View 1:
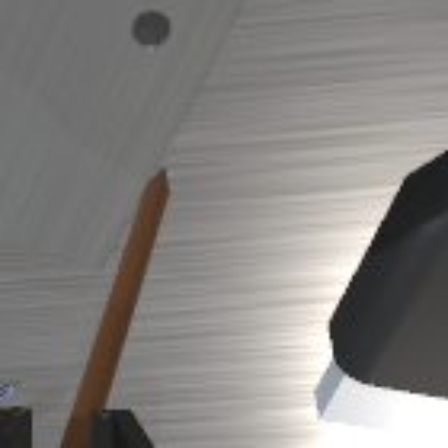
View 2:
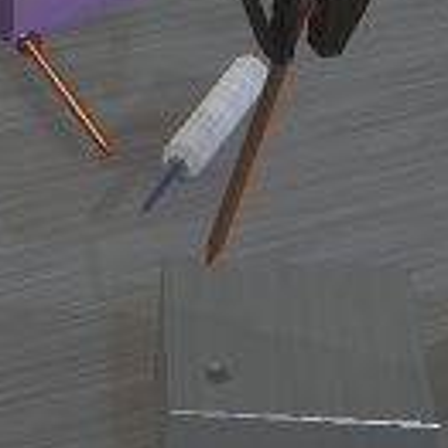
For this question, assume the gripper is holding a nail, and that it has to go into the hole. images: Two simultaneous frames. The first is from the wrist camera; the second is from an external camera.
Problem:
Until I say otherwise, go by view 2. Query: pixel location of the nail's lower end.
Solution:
(207, 266)
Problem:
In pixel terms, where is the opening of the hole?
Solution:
(217, 374)
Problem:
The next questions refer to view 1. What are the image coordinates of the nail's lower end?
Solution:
(163, 169)
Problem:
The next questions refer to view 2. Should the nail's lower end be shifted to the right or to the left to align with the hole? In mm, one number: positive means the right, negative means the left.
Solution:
3
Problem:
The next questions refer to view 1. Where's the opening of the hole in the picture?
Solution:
(151, 30)
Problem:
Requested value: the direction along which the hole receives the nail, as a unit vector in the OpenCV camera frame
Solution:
[0.00, -0.75, 0.66]
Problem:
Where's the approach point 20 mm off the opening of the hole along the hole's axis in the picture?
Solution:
(159, 133)
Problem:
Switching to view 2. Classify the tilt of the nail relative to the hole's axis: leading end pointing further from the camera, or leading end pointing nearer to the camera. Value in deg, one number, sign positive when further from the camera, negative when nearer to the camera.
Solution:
-4
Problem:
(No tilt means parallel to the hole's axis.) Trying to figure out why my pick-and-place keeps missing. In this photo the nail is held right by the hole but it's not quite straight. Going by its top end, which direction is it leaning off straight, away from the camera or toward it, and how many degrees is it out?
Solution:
Away from the camera, 4°
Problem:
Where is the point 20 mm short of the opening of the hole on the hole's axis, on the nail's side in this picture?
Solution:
(227, 275)
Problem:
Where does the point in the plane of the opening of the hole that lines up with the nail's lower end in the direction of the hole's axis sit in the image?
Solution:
(198, 354)
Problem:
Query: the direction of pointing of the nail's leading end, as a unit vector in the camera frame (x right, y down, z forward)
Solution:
[-0.24, 0.85, 0.47]
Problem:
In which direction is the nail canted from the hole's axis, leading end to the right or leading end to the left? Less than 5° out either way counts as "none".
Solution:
Left
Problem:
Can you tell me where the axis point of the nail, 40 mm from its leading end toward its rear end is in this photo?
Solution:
(283, 55)
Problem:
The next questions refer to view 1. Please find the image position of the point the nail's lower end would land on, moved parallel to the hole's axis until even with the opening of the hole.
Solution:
(156, 76)
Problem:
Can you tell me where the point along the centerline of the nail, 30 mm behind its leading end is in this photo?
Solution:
(105, 356)
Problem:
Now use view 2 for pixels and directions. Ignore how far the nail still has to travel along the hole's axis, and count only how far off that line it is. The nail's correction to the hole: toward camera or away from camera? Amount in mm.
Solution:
Toward camera, 5 mm.
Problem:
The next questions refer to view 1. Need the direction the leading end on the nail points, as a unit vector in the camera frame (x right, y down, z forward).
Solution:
[0.22, -0.71, 0.67]
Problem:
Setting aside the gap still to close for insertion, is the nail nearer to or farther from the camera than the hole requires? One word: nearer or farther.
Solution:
farther
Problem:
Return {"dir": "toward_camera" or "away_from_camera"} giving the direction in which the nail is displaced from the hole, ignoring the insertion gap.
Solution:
{"dir": "away_from_camera"}
